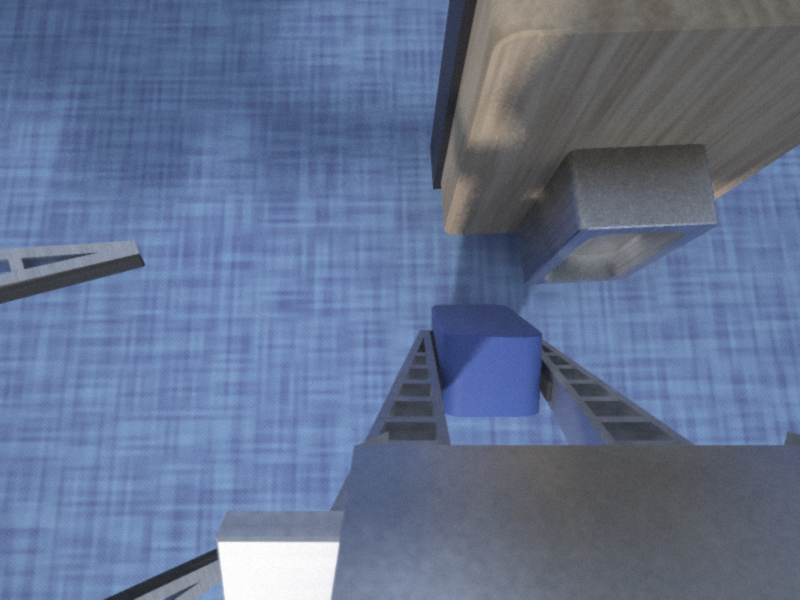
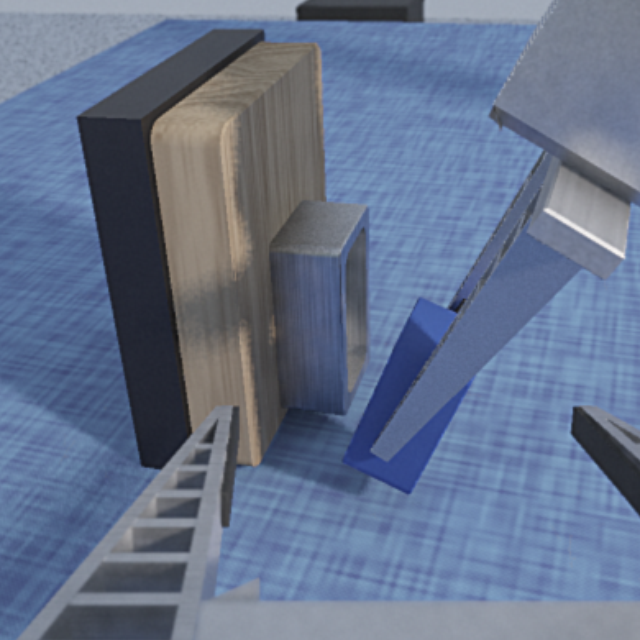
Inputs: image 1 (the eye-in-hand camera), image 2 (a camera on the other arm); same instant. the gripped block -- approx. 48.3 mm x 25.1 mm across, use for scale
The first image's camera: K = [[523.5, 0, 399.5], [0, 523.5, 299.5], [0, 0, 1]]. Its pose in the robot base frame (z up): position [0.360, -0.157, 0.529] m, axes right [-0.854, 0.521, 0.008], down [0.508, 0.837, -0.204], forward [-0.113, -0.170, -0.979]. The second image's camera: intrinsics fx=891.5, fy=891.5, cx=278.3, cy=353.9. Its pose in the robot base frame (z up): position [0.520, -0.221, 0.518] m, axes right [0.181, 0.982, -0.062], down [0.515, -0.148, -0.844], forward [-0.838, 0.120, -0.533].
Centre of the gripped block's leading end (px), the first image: [479, 317]
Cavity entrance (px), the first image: [605, 259]
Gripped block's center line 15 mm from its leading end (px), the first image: [478, 368]
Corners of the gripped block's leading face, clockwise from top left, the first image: [431, 304], [505, 304], [545, 335], [445, 335]
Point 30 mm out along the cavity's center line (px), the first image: [618, 360]
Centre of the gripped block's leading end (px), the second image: [379, 381]
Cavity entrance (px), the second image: [356, 311]
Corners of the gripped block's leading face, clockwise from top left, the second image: [421, 291], [363, 416], [338, 466], [398, 337]
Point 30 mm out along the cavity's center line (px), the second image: [453, 321]
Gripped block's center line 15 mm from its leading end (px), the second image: [430, 405]
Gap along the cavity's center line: 15.8 mm
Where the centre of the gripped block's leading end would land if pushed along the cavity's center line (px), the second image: [322, 374]
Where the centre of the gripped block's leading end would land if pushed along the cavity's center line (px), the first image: [475, 264]

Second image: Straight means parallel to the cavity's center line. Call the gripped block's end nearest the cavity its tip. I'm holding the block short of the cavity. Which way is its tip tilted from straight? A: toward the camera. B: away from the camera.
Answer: A

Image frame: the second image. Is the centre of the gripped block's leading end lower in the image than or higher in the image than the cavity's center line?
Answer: Lower

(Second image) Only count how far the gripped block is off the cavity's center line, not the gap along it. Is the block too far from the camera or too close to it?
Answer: Too close to the camera, by 34.0 mm.

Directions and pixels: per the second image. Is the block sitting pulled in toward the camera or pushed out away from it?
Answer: Pulled in toward the camera, 34.0 mm.

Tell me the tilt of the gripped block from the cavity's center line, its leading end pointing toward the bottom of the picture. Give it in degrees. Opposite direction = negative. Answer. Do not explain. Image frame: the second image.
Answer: -19

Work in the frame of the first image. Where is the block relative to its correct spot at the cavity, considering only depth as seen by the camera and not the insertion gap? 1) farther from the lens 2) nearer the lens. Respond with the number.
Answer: 2

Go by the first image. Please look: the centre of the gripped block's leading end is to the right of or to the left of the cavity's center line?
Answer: Left

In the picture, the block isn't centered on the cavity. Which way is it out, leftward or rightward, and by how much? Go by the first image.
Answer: Leftward, 36.9 mm
